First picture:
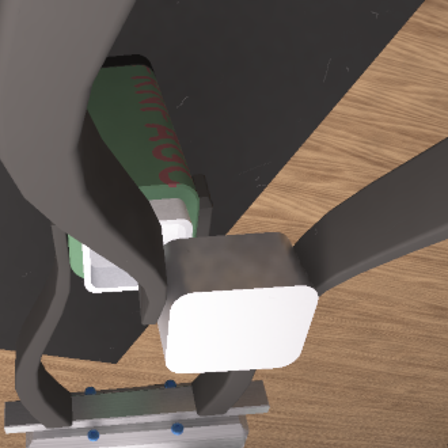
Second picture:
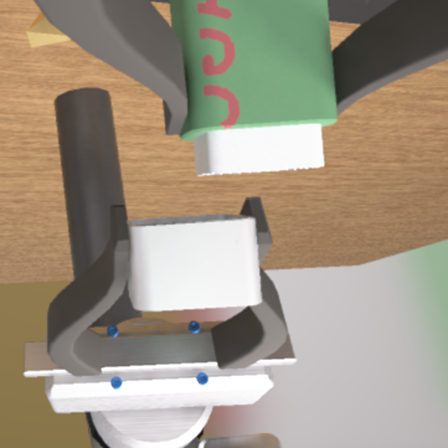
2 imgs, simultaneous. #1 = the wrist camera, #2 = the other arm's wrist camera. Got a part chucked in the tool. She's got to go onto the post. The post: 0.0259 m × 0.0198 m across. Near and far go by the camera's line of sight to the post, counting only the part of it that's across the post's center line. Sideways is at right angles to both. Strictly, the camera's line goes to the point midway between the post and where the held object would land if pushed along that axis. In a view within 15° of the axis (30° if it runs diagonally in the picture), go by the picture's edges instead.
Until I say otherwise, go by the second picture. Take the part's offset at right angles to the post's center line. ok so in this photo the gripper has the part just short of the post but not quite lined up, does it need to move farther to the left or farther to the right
farther to the right

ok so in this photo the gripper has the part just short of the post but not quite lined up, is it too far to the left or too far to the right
too far to the left
